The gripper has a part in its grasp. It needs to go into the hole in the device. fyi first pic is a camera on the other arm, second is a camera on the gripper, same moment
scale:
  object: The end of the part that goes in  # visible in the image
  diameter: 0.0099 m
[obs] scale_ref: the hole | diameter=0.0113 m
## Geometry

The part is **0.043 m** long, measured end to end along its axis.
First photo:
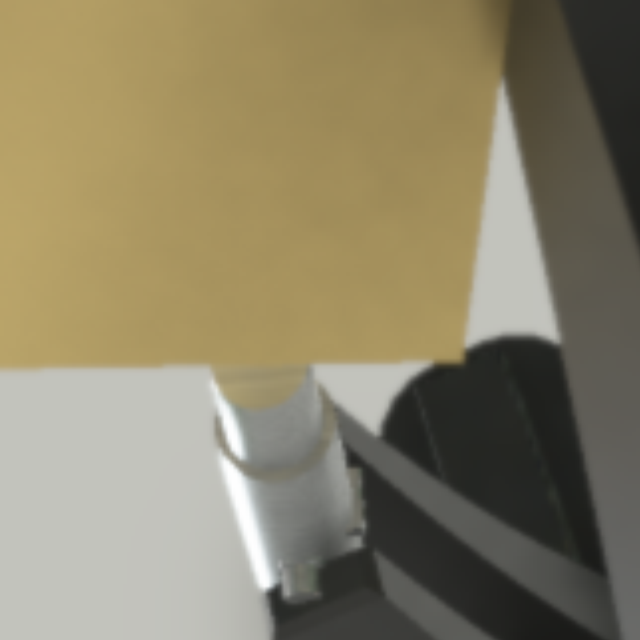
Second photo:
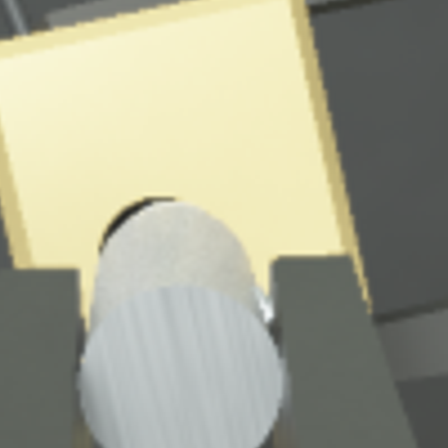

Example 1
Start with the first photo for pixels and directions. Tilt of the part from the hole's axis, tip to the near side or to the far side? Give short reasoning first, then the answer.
Tip at [259, 363]
30 mm back along its center line: [296, 505]
If it were straight, that would be at [256, 536]
The difference has a component of 28.8 px to the far side
At about 8.68 px/mm, that's 28.8 / 8.68 = 3.3 mm
Its rear end leans asin(3.3 / 30) = 6° that way, so its tip points to the near side
Answer: Near side

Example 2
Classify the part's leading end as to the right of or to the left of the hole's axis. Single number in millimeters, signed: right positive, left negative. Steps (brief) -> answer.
Tip at [259, 363], hole at [264, 181]
Gap along the axis ≈ 26.4 mm
Pushed straight in, it lands at [262, 175]
Its miss has a component of 2.4 px left
Scale that way ≈ 11.58 px/mm
Offset = 2.4 / 11.58 = 0.2 mm
Answer: -0.2

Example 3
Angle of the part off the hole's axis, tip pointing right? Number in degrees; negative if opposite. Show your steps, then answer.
Tip at [259, 363]
30 mm back along its center line: [296, 505]
If it were straight, that would be at [256, 536]
The difference has a component of 39.6 px right
At about 9.28 px/mm, that's 39.6 / 9.28 = 4.3 mm
Its rear end leans asin(4.3 / 30) = 8° that way, so its tip points left
Answer: -8
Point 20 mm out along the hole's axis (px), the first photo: [262, 327]
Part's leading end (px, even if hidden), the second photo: [173, 259]
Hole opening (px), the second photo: [158, 256]
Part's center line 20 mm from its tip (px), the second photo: [176, 307]
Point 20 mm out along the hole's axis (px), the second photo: [175, 258]
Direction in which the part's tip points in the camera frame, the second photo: [-0.04, -0.25, 0.97]
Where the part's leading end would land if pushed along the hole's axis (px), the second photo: [151, 256]
